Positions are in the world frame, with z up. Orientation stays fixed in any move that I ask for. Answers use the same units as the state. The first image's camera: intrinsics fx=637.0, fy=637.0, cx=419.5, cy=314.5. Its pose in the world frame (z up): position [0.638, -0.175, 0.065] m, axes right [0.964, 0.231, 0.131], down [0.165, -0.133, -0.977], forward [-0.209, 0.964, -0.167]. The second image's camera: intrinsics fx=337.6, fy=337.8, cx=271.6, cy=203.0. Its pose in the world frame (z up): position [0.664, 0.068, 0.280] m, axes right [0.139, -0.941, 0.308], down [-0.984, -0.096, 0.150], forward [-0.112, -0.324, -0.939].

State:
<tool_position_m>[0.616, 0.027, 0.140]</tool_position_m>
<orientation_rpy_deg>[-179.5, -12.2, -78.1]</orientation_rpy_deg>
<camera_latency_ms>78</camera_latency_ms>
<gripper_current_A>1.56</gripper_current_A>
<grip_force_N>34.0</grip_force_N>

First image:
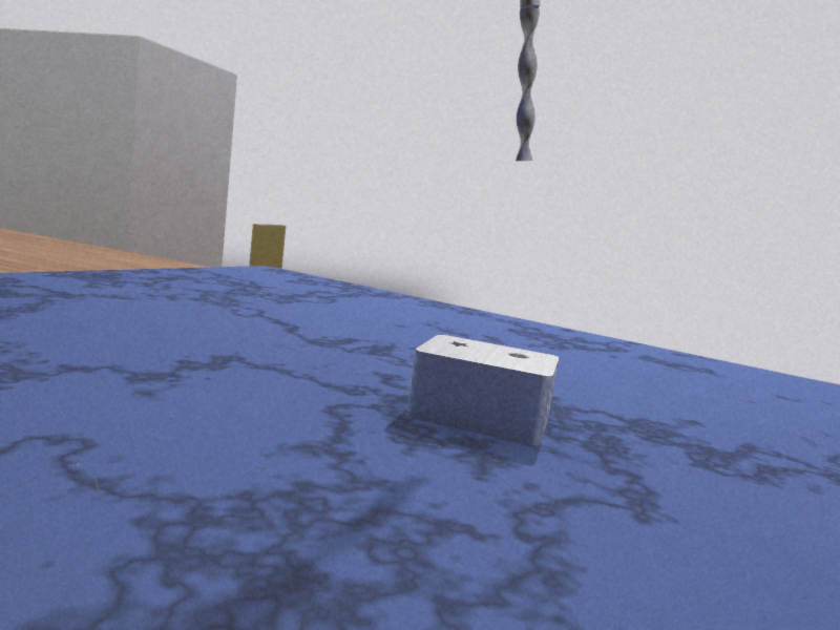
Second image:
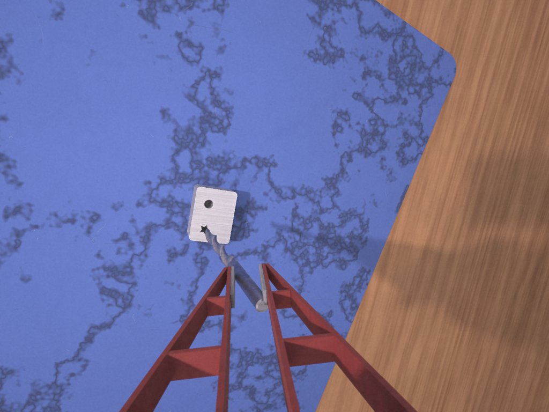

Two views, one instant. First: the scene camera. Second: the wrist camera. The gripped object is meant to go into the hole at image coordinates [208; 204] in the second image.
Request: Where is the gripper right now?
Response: [0.616, 0.027, 0.140]
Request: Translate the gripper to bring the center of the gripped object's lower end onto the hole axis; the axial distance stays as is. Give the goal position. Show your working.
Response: Now at [0.616, 0.027, 0.140]
Move by [0.009, -0.008, 0.000]
x: 0.616 + 0.009 = 0.625
y: 0.027 - 0.008 = 0.019
z: 0.140 + 0.000 = 0.140
Answer: [0.625, 0.019, 0.140]
